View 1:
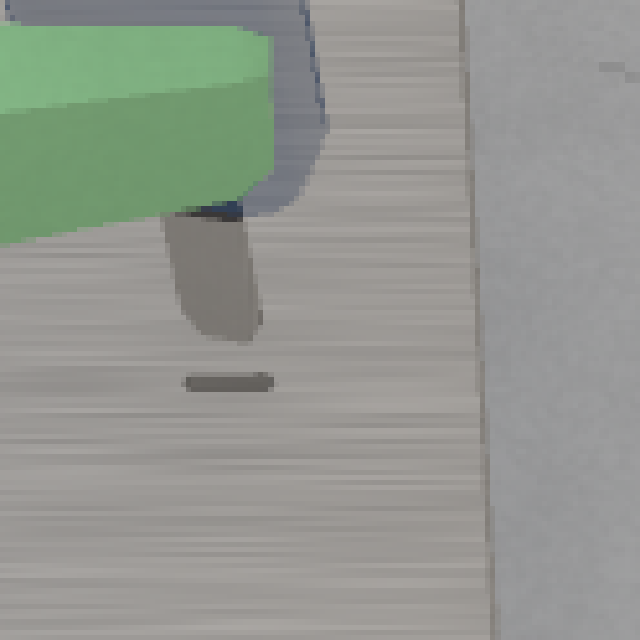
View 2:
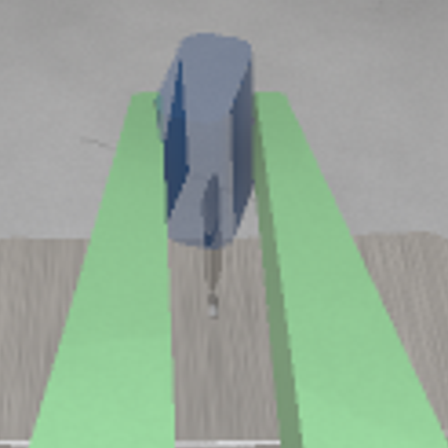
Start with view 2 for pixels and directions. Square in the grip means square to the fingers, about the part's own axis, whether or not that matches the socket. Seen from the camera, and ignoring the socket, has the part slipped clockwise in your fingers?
Yes
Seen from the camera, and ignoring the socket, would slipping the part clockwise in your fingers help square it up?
No
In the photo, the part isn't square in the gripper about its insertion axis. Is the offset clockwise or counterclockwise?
Clockwise
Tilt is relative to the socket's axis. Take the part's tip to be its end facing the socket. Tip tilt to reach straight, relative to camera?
8° toward the camera.
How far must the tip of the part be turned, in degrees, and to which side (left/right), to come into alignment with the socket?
4 degrees, left
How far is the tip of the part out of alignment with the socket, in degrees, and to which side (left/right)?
4 degrees, right
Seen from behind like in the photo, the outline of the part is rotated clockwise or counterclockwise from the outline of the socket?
clockwise
